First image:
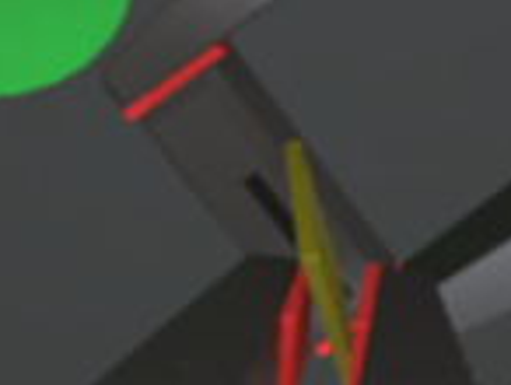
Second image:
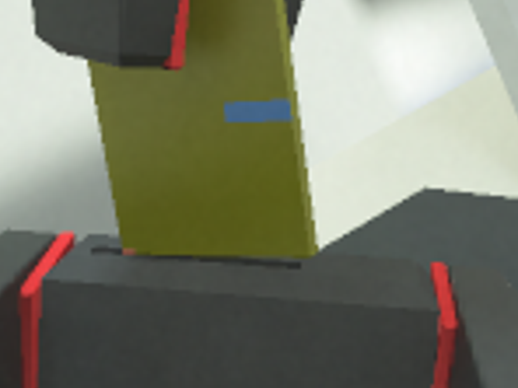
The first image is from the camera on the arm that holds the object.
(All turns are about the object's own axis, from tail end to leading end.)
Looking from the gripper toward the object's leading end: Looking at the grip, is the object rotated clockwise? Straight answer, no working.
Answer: no
